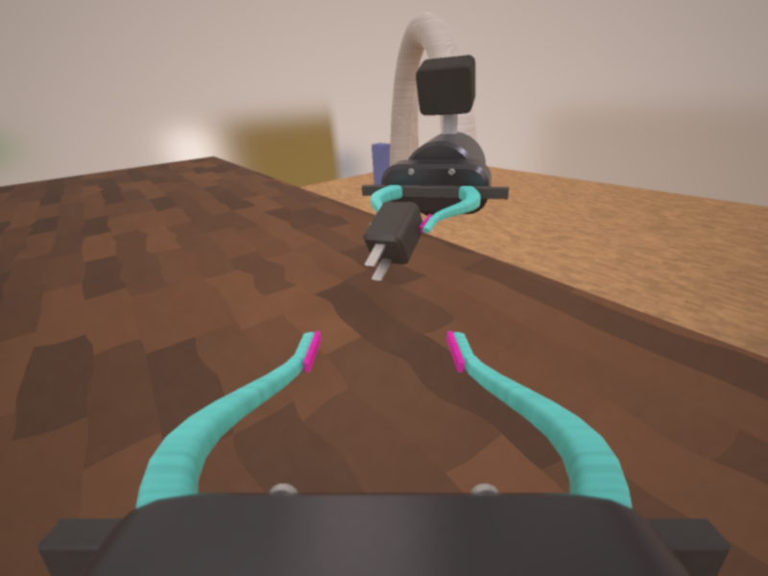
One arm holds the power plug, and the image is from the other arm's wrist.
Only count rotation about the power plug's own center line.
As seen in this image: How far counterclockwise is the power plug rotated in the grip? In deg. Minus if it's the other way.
6
